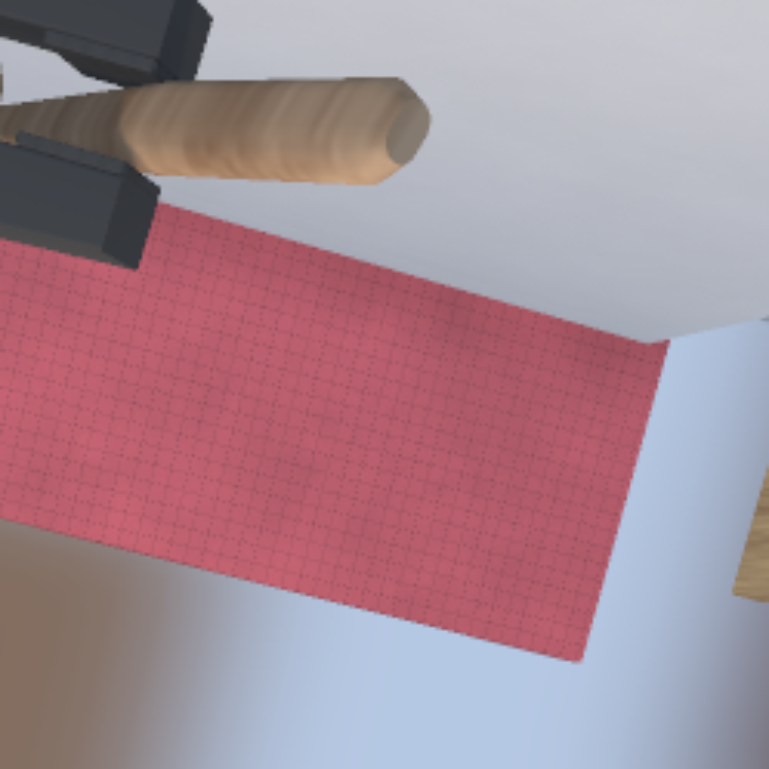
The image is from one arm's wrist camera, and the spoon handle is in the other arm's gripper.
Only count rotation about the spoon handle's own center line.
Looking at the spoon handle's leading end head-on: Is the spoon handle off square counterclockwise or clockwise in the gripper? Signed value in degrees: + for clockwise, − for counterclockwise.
+18
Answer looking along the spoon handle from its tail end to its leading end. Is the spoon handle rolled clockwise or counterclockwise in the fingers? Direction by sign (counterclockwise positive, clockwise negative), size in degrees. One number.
+18
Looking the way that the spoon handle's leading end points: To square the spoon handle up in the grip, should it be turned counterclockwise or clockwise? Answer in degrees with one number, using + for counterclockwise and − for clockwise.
-18
